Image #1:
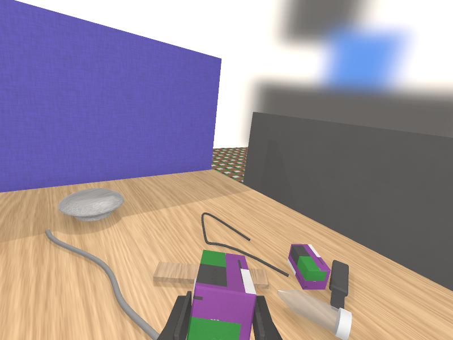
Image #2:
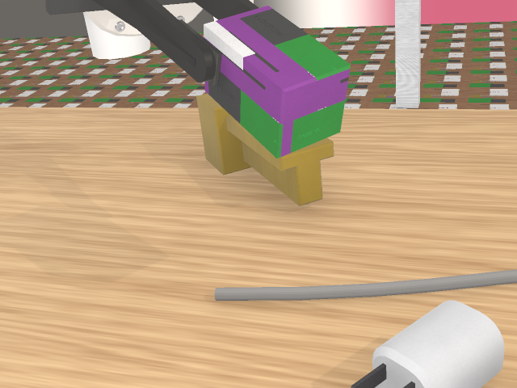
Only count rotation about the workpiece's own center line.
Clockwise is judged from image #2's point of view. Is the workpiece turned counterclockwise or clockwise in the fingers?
Counterclockwise
